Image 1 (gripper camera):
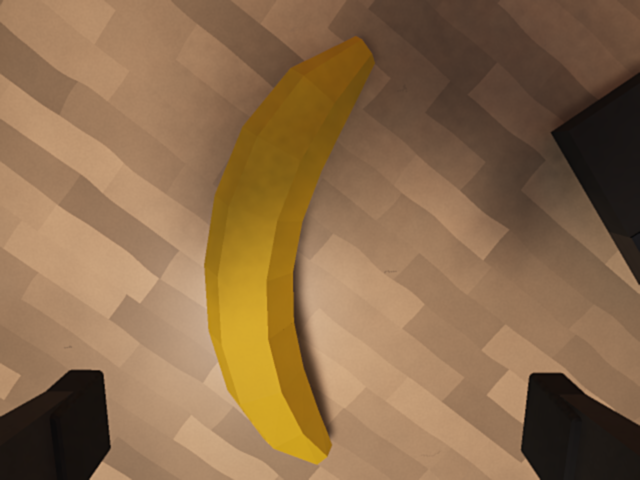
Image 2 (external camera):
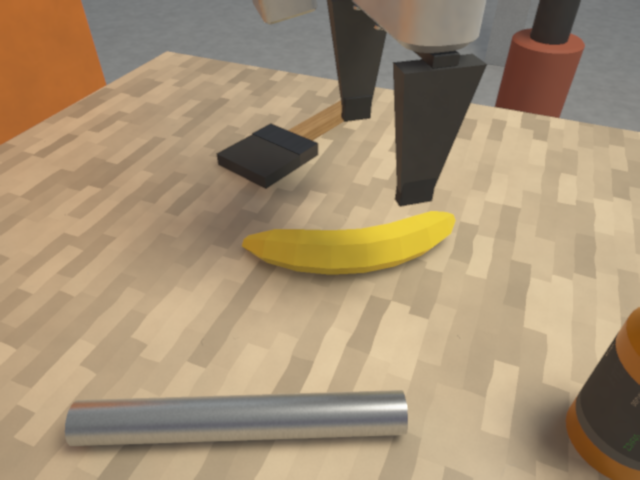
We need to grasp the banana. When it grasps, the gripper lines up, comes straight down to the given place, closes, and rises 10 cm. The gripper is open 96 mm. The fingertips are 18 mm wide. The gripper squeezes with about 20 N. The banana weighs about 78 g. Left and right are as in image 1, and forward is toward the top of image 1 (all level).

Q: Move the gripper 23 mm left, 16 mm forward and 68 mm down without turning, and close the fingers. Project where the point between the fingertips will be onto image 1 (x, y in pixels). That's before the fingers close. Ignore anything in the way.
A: (255, 266)

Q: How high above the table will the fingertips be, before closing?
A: 6 mm

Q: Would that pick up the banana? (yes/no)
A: yes

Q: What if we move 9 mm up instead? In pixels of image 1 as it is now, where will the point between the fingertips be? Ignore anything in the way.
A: (316, 435)

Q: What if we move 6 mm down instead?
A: (316, 397)

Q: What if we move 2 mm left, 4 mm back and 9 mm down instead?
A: (308, 403)

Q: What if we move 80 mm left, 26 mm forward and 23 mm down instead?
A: (19, 276)
